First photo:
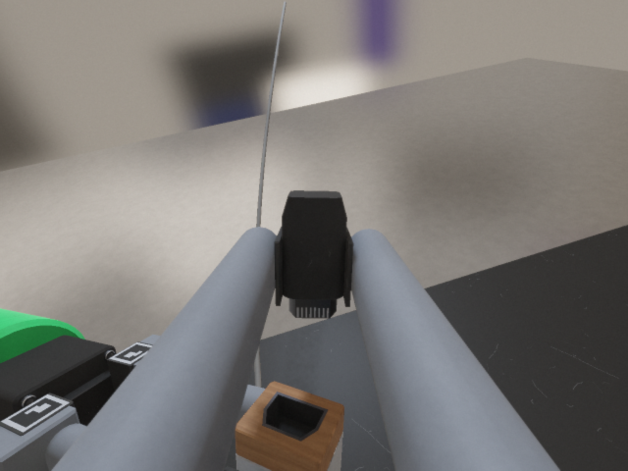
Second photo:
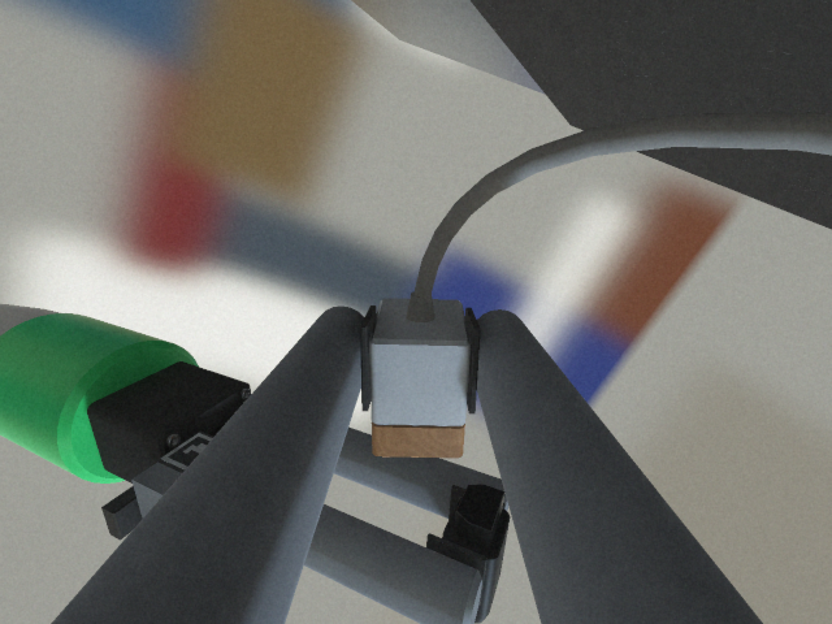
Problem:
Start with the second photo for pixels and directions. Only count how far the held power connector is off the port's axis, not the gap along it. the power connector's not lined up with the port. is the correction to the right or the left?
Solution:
to the left
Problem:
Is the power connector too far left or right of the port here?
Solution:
right
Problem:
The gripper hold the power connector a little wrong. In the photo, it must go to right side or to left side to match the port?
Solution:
Left side
